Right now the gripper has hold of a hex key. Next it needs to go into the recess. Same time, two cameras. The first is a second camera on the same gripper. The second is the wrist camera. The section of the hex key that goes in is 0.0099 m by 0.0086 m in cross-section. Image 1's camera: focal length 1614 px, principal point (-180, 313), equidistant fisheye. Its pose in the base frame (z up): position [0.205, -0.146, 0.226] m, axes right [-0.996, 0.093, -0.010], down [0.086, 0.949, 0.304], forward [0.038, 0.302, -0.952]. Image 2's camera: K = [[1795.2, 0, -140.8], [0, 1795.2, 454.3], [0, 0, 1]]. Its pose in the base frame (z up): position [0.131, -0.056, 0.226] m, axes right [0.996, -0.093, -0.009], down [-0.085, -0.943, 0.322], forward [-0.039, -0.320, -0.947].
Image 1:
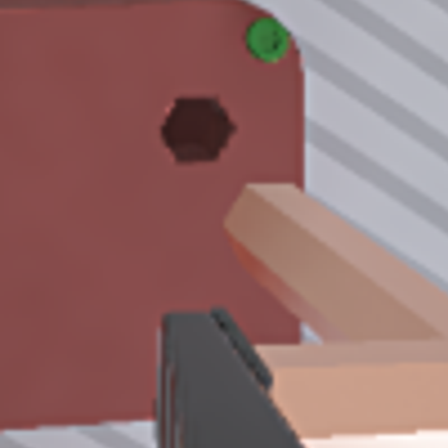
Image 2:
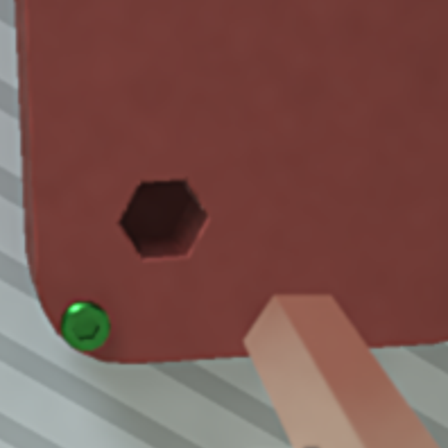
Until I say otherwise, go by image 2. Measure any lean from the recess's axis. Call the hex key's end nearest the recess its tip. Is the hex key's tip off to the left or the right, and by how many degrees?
The right, 4°

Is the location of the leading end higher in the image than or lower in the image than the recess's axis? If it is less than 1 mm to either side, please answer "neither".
neither

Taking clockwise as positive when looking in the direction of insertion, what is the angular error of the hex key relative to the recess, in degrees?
4°

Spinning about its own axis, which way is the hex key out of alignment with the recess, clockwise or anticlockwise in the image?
It's out clockwise.
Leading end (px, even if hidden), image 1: (264, 223)
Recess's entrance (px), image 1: (197, 129)
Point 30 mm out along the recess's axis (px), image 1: (251, 180)
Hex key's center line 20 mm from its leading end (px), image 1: (333, 278)
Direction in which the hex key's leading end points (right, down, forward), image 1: [-0.06, -0.30, 0.95]
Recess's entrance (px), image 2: (164, 219)
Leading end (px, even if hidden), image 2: (298, 339)
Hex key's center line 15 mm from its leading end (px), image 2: (326, 387)
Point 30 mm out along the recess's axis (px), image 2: (208, 278)
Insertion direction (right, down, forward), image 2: [0.01, -0.32, 0.95]
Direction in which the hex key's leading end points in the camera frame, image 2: [0.08, -0.32, 0.94]
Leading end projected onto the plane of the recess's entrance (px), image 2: (199, 223)
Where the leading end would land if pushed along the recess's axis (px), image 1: (167, 125)

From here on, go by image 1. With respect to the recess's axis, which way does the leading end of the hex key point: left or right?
Left

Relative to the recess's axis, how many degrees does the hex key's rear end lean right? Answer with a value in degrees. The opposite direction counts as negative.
4
